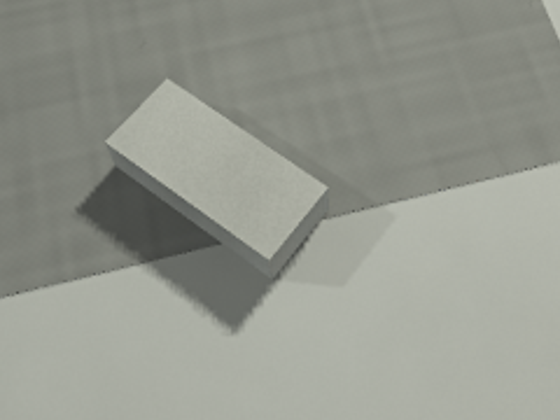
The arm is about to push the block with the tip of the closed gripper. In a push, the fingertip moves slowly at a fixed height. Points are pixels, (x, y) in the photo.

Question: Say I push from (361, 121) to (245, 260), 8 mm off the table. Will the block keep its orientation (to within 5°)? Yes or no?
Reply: No
